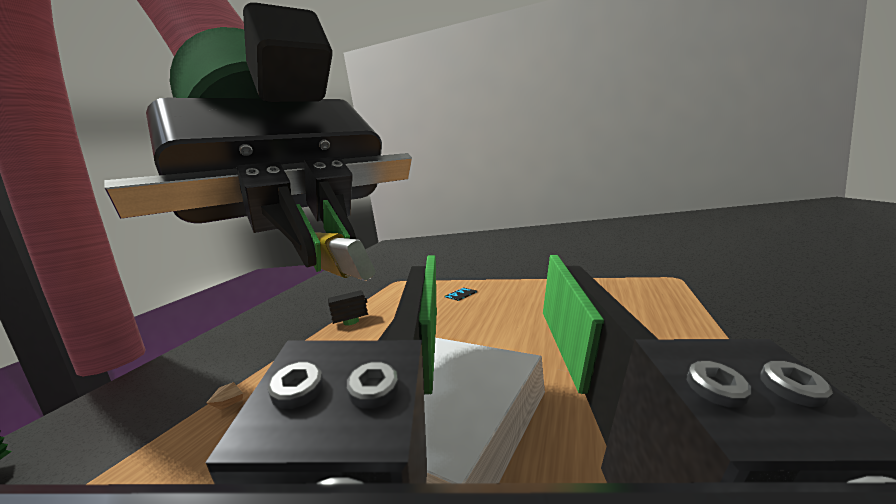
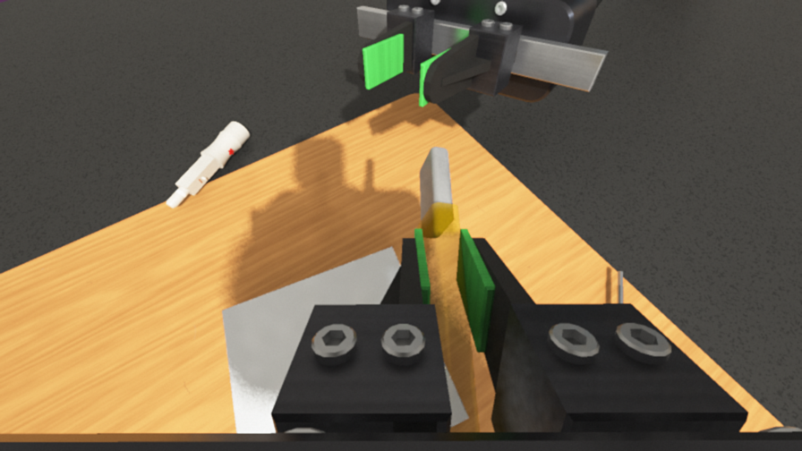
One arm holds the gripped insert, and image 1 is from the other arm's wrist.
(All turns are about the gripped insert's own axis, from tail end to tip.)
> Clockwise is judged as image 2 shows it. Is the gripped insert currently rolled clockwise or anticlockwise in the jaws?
Clockwise
